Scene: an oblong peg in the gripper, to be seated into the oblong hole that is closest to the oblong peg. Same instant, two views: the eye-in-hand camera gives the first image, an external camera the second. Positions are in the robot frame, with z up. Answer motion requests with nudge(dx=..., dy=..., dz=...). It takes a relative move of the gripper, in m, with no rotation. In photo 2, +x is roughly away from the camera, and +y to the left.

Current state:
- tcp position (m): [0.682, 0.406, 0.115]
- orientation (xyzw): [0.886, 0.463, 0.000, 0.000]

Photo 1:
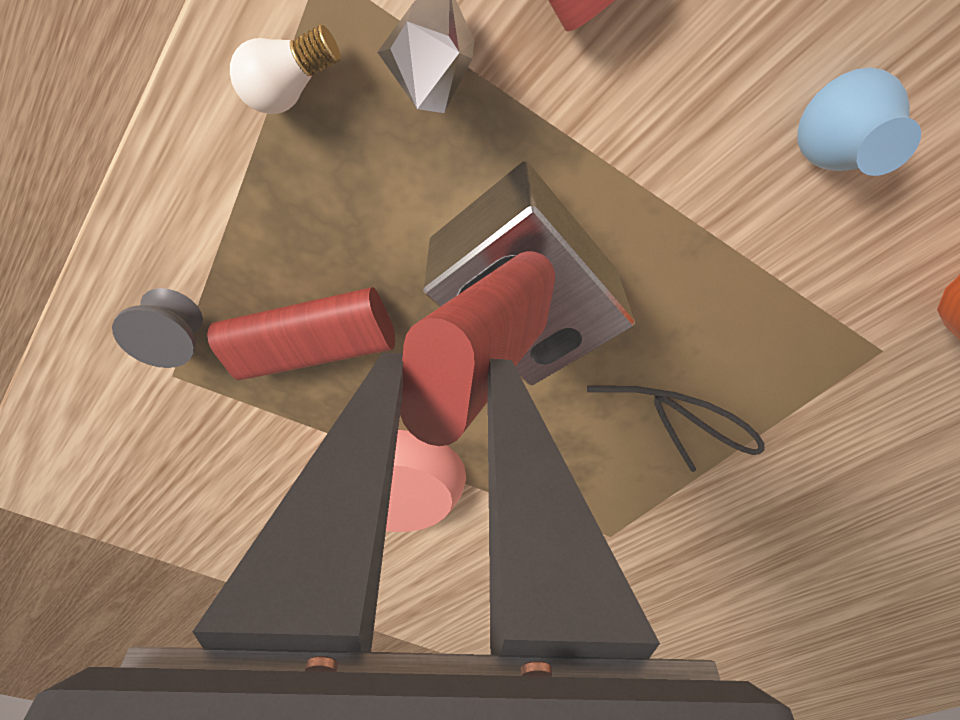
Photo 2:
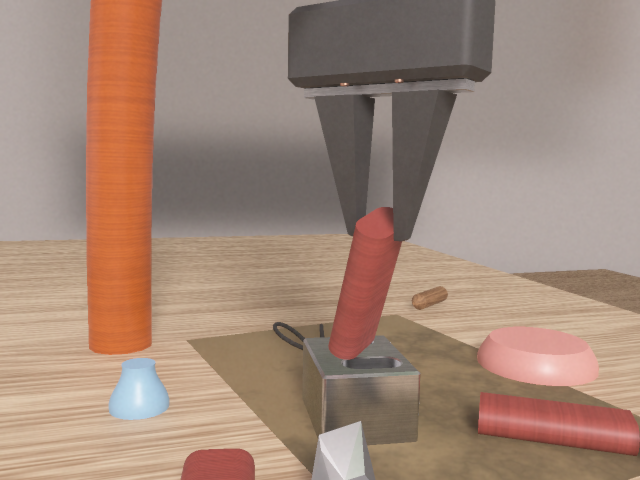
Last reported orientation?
[0.886, 0.463, 0.000, 0.000]

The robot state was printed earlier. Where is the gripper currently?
[0.682, 0.406, 0.115]
